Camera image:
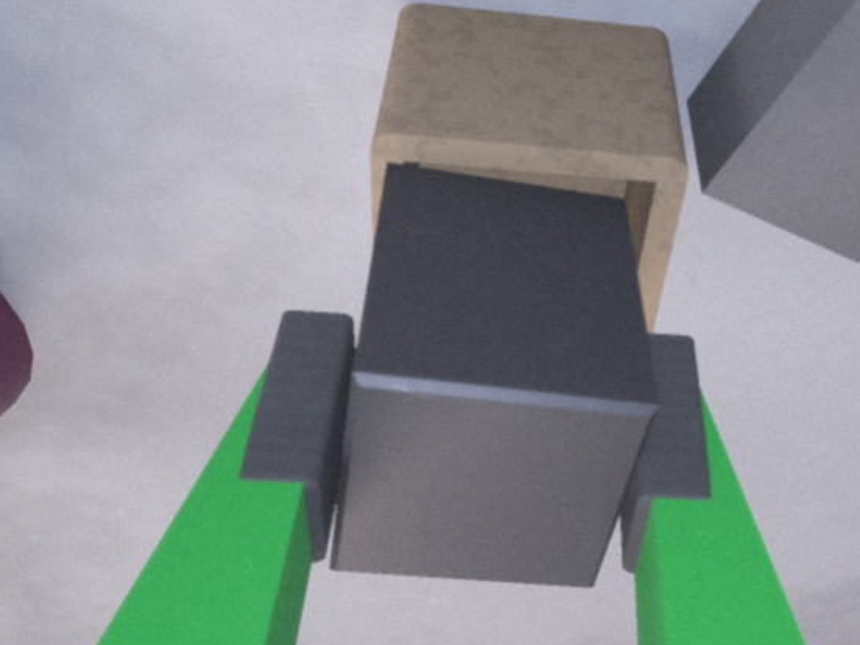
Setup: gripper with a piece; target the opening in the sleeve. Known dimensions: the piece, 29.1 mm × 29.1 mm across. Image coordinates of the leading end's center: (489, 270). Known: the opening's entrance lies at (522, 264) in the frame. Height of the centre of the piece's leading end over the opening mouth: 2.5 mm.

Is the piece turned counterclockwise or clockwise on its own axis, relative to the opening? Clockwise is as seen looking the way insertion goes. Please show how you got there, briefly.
Across its leading end, its midline runs from (381, 255) to (592, 283)
Matched to the opening, that would run from (381, 264) to (594, 275)
So it's rolled about 6° clockwise
=> Clockwise
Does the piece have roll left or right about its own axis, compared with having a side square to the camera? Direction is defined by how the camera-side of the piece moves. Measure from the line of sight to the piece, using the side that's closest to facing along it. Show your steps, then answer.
Across its leading end, its midline runs from (381, 255) to (592, 283)
Square to the camera, that would run from (381, 268) to (594, 271)
So it's rolled about 9° right
=> Right
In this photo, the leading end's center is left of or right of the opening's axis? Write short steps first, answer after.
Leading end at (489, 270), opening at (522, 264)
Gap along the axis ≈ 2.5 mm
Pushed straight in, it lands at (490, 257)
Its miss has a component of 32.3 px left
Scale that way ≈ 7.63 px/mm
Offset = 32.3 / 7.63 = 4.2 mm
=> Left
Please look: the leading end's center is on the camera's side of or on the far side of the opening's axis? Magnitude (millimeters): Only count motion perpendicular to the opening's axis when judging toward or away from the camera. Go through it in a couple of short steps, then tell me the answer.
Leading end at (489, 270), opening at (522, 264)
Gap along the axis ≈ 2.5 mm
Pushed straight in, it lands at (490, 257)
Its miss has a component of 5.5 px towards the camera
Scale that way ≈ 5.58 px/mm
Offset = 5.5 / 5.58 = 1.0 mm
=> 1.0 mm to the camera's side
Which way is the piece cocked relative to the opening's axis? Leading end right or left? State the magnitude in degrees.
2 degrees left
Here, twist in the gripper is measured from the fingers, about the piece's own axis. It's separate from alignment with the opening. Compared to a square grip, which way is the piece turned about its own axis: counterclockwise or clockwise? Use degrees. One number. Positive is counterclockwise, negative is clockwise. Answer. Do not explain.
-6
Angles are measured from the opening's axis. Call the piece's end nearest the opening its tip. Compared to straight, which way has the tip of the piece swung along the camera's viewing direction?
Away from the camera
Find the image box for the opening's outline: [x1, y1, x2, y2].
[403, 160, 656, 350]
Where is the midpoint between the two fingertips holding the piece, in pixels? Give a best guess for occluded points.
(491, 362)
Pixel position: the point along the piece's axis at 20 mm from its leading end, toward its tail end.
(488, 376)
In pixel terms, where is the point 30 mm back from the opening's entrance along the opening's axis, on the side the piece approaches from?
(516, 446)
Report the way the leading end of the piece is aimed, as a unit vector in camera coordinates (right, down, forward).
[-0.10, -0.61, 0.78]
